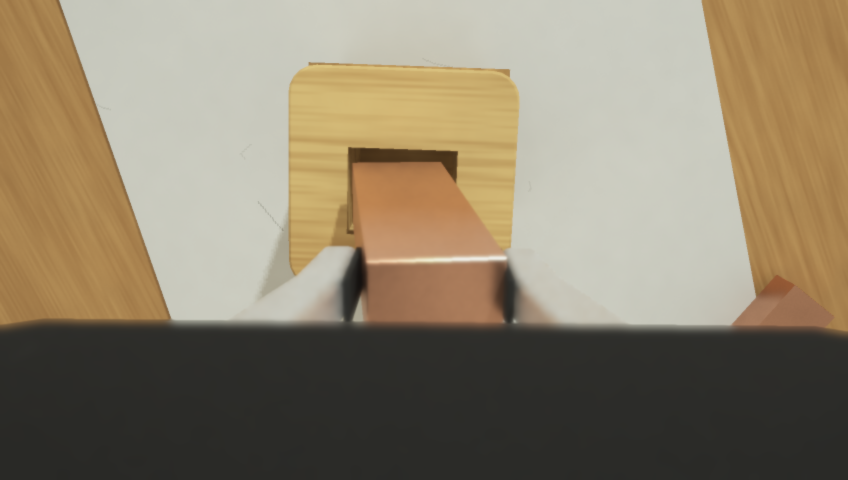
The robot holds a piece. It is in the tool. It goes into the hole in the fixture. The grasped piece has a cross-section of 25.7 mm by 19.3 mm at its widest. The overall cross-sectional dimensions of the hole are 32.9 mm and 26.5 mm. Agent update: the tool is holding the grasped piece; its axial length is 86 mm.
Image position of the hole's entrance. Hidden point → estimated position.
[401, 193]

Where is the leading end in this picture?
[396, 194]

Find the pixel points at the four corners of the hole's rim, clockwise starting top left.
[347, 147], [457, 151], [454, 237], [346, 234]

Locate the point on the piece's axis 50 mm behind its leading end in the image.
[415, 247]

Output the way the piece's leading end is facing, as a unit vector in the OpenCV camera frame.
[-0.12, -0.30, 0.95]

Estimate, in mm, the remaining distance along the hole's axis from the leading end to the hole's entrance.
Hard to tell from nearly end-on: about 0 to 23 mm. A side view would help.

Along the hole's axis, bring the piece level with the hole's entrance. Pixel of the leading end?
[397, 191]

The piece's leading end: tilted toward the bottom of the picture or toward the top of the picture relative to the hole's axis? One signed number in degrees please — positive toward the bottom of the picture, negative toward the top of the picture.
-6

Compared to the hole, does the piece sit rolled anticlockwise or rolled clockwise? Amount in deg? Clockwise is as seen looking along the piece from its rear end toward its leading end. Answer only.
anticlockwise, 2°

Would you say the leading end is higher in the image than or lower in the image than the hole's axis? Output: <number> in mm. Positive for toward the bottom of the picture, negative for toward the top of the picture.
-0.5

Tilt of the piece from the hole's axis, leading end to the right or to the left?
left

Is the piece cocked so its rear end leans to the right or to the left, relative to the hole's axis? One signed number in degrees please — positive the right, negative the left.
7
